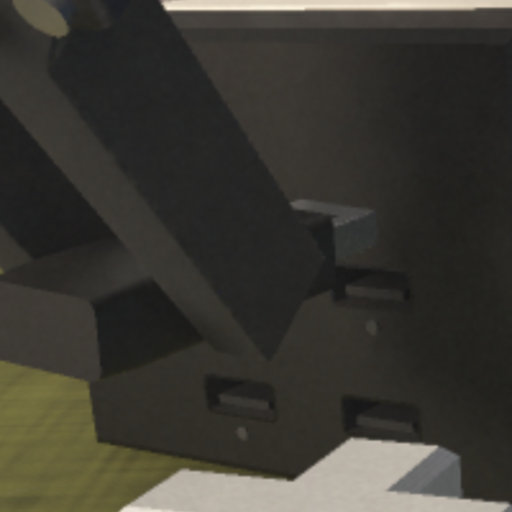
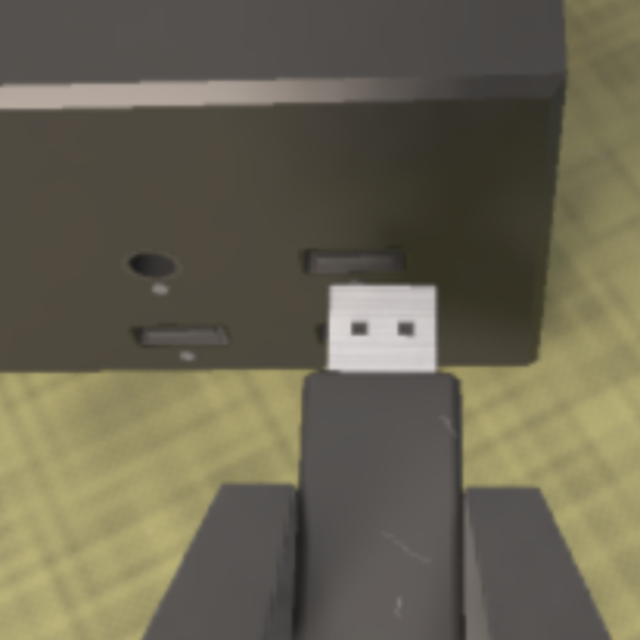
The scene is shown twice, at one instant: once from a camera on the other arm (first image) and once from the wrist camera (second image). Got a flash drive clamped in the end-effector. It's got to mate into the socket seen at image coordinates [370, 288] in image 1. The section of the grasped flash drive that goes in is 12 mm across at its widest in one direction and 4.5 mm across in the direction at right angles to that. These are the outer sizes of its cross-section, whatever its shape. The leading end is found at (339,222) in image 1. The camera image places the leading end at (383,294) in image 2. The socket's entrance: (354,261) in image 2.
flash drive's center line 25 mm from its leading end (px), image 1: (210,268)
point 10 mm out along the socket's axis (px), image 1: (326,306)
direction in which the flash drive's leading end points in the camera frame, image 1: [0.56, -0.37, 0.74]
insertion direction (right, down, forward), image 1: [0.56, -0.37, 0.74]
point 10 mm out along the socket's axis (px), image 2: (352,331)
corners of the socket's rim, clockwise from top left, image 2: (301,251), (404,249), (406,271), (306,273)
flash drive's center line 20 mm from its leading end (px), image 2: (381,455)
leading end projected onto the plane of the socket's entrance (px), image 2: (384,208)
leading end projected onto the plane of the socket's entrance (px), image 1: (391,203)
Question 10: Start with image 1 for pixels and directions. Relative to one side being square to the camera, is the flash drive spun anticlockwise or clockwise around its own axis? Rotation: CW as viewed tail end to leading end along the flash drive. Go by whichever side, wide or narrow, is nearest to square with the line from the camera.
clockwise
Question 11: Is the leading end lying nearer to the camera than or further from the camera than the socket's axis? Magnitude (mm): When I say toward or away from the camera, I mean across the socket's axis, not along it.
8 mm nearer
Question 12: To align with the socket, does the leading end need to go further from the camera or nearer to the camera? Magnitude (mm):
8 mm further
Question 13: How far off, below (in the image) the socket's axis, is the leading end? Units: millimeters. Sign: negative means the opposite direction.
-9
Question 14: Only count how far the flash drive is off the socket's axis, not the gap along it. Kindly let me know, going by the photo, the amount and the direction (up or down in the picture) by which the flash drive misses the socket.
Up, 9 mm
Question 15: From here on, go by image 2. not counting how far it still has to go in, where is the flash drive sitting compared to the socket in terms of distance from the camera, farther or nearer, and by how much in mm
nearer, 12 mm
